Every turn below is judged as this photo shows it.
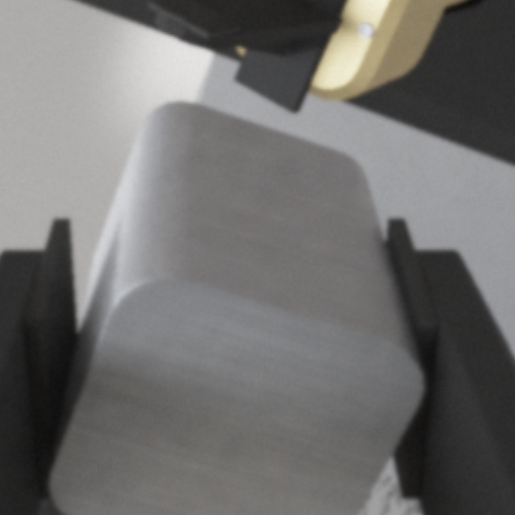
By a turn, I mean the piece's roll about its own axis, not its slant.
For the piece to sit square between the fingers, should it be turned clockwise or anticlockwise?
anticlockwise
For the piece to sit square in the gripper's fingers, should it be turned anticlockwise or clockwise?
anticlockwise
